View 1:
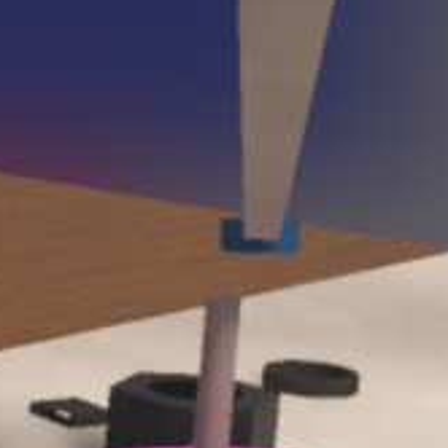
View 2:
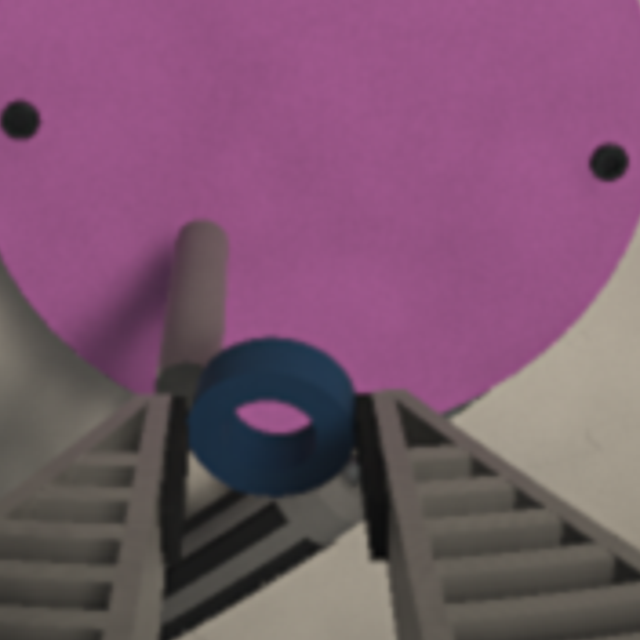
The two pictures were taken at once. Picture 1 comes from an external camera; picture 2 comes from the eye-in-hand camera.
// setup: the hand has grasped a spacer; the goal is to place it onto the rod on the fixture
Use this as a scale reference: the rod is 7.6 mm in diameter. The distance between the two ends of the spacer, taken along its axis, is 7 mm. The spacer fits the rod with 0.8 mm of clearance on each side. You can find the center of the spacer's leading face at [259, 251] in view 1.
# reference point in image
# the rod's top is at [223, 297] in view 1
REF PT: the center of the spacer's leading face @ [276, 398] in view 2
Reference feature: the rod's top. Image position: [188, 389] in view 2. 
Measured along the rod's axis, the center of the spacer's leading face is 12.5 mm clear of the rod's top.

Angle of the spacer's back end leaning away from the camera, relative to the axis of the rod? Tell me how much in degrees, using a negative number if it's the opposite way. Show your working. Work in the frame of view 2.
Leading end at [276, 398]
10 mm back along its center line: [266, 456]
If it were straight, that would be at [277, 451]
The difference has a component of 6.0 px farther from the camera
At about 8.08 px/mm, that's 6.0 / 8.08 = 0.7 mm
Its back end leans asin(0.7 / 10) = 4° that way, so its leading end points closer to the camera
=> 4
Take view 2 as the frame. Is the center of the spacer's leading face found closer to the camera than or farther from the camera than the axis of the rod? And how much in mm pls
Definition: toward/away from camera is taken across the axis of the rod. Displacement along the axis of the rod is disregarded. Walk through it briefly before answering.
View 2: leading end at [276, 398], rod at [188, 389]
View 1: leading end at [259, 251], rod at [223, 297]
Let g be the gap along the axis, d the offset away from view 2's camera, and s the offset to the right in view 2
s ≈ 9.5 mm
In view 2 it looks 0.2 mm out along the axis: 0.53 g + 0.85 d - 0.05 s = 0.2
In view 1 it looks 10.5 mm out along the axis: 0.98 g + 0.01 d - 0.18 s = 10.5
Solving: g = 12.5 mm, d = -7.0 mm
=> 7.0 mm closer
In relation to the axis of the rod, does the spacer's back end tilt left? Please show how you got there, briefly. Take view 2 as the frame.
Leading end at [276, 398]
10 mm back along its center line: [266, 456]
If it were straight, that would be at [277, 451]
The difference has a component of 10.5 px left
At about 10.48 px/mm, that's 10.5 / 10.48 = 1.0 mm
Its back end leans asin(1.0 / 10) = 6° that way, so its leading end points right
=> yes
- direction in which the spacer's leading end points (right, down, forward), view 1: [0.00, 1.00, 0.09]
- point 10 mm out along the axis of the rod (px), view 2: [183, 436]
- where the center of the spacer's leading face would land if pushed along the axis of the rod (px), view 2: [274, 341]
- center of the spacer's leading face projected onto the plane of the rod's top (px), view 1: [254, 308]
